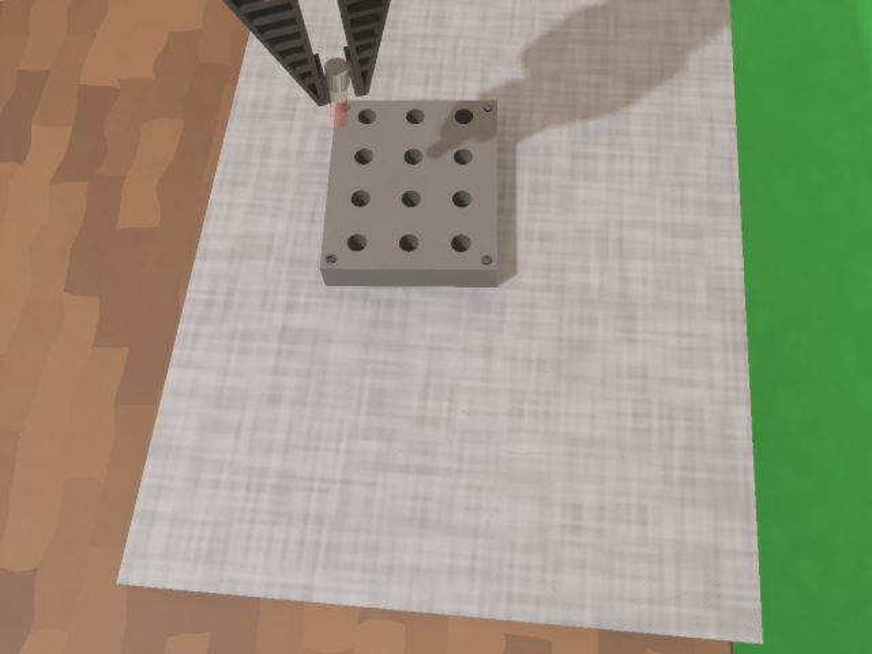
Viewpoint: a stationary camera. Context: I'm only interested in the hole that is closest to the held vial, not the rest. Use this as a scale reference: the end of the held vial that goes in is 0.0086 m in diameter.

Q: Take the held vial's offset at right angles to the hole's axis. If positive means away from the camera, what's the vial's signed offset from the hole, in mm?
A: -3.3 mm
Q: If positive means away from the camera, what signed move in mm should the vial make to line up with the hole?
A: +3.3 mm
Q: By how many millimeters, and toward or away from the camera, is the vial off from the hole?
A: 3.3 mm toward the camera.
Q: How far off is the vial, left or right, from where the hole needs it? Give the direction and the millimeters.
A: 2.1 mm left
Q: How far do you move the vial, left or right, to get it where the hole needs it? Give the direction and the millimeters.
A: 2.1 mm right
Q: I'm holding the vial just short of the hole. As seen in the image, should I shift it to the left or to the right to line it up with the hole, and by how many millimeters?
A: To the right, 2.1 mm
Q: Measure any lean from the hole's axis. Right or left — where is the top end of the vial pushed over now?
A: It is pushed over to the right.
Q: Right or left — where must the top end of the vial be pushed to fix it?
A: It must be pushed to the left.
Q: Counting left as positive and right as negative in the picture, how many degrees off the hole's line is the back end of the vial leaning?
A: -6°
